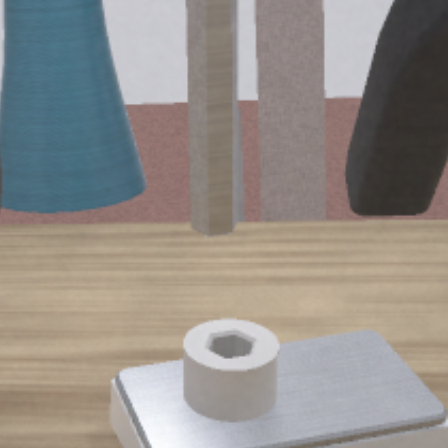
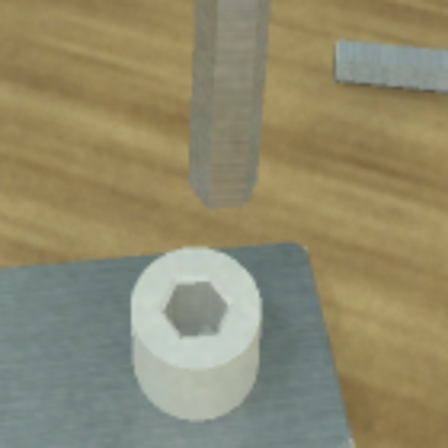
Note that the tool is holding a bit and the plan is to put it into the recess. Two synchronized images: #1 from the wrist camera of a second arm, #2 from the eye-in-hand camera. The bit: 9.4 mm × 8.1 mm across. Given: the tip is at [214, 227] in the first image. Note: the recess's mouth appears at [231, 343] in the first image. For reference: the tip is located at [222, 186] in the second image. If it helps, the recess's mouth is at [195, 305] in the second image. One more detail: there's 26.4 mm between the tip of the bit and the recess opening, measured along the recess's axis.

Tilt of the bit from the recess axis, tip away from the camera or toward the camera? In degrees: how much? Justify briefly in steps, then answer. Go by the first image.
Tip at [214, 227]
30 mm back along its center line: [212, 81]
If it were straight, that would be at [216, 79]
The difference has a component of 1.6 px toward the camera
At about 1.83 px/mm, that's 1.6 / 1.83 = 0.9 mm
Its rear end leans asin(0.9 / 30) = 2° that way, so its tip points away from the camera
=> away, 2°
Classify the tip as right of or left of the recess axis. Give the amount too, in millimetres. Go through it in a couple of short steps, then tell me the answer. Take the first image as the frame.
Tip at [214, 227], recess at [231, 343]
Gap along the axis ≈ 26.4 mm
Pushed straight in, it lands at [212, 343]
Its miss has a component of 18.4 px left
Scale that way ≈ 4.96 px/mm
Offset = 18.4 / 4.96 = 3.7 mm
=> left, 3.7 mm
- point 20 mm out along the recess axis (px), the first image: [233, 256]
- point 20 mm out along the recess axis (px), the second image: [195, 213]
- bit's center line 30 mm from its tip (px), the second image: [232, 11]
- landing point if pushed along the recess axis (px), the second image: [220, 310]
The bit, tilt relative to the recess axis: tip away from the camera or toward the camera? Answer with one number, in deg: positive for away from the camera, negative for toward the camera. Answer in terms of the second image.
-1
